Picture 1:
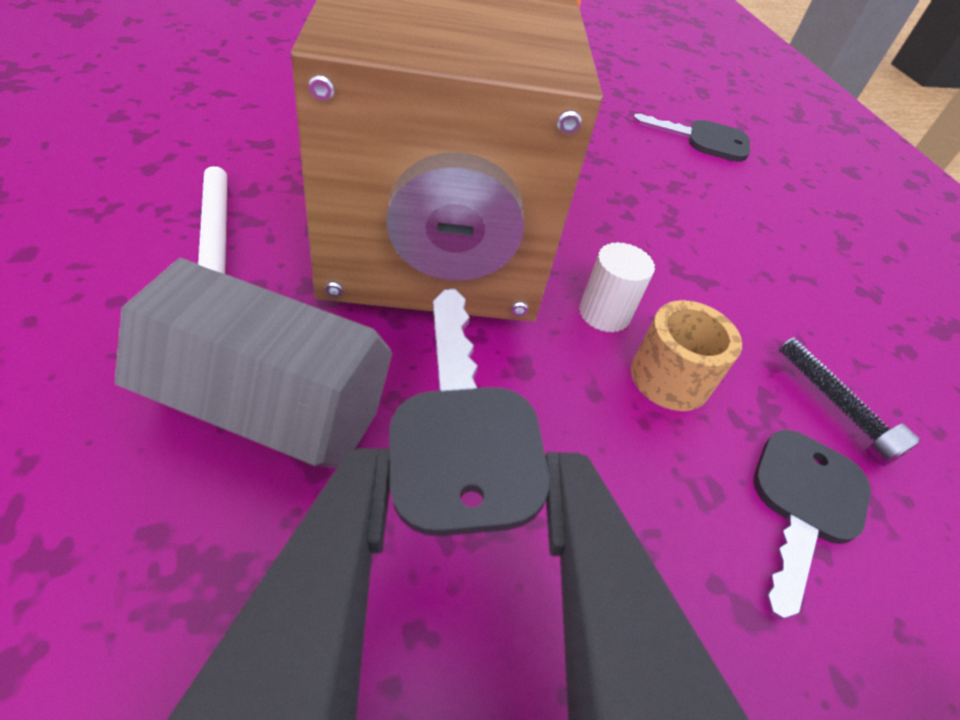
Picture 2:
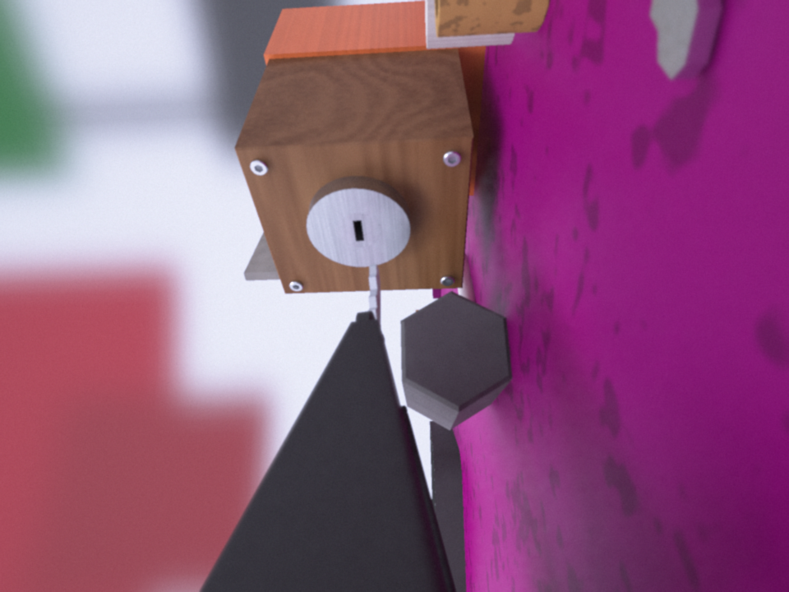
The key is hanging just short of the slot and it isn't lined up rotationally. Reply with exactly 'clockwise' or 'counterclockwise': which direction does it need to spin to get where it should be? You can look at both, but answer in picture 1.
clockwise
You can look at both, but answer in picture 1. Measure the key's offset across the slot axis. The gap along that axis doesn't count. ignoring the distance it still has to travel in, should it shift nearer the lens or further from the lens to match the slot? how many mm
nearer the lens, 5 mm
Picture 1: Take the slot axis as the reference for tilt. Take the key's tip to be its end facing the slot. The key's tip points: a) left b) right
a
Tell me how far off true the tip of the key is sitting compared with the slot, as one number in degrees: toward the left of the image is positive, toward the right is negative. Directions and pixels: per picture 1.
7°
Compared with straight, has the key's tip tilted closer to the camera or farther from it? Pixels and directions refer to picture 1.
Closer to the camera.
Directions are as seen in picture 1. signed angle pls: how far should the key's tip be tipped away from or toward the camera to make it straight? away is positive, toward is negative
+3°
